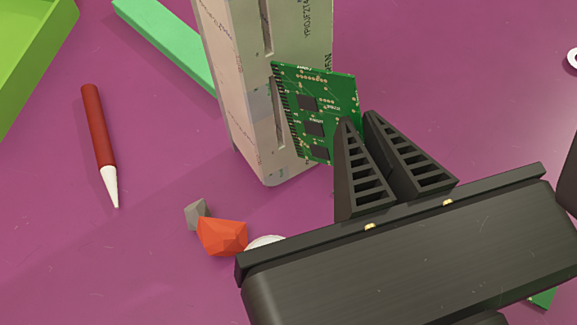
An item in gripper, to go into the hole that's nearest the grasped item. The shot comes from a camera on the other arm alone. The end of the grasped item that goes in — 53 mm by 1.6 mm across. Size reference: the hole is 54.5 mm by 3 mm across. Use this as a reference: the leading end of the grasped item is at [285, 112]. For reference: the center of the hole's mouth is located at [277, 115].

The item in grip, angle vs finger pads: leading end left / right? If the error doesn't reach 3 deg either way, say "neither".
Left
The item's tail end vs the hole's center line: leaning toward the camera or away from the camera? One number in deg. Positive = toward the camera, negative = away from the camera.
+7.1
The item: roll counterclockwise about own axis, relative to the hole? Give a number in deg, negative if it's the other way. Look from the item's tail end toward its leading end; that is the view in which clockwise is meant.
-3.4
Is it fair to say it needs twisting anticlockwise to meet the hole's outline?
Yes
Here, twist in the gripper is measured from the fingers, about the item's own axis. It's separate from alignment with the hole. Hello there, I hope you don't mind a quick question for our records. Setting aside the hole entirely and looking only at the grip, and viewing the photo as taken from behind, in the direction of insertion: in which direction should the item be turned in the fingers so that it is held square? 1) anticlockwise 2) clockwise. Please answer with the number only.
2
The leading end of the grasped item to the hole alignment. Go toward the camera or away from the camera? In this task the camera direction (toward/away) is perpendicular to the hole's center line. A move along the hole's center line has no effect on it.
Away
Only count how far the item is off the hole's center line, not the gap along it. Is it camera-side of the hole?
Yes.
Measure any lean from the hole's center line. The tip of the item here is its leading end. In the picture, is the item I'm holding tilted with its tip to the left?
Yes
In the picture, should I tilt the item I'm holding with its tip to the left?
No
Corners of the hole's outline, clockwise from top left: [269, 77], [275, 74], [284, 146], [279, 148]
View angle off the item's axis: 56.9 deg
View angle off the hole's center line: 56.0 deg
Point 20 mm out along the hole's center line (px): [299, 144]
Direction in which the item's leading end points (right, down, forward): [-0.87, -0.27, 0.41]
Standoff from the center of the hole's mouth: 10.6 mm
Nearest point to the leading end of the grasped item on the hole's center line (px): [289, 130]
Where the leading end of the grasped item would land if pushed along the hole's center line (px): [273, 96]
